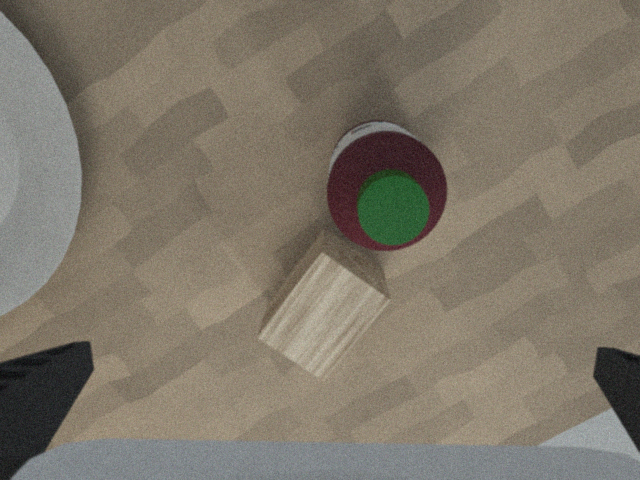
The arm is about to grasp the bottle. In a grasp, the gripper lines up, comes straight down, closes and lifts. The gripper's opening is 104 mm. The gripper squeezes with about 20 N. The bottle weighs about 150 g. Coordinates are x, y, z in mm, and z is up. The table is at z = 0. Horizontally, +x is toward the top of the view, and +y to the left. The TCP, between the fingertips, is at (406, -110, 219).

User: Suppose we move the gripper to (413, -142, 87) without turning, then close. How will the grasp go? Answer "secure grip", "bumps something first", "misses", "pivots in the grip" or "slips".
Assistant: secure grip

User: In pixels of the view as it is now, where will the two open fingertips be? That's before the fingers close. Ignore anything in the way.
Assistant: (296, 195) and (538, 195)

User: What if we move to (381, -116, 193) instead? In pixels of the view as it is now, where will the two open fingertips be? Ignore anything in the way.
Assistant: (169, 392) and (561, 398)

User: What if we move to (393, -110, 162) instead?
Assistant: (175, 305) and (506, 308)
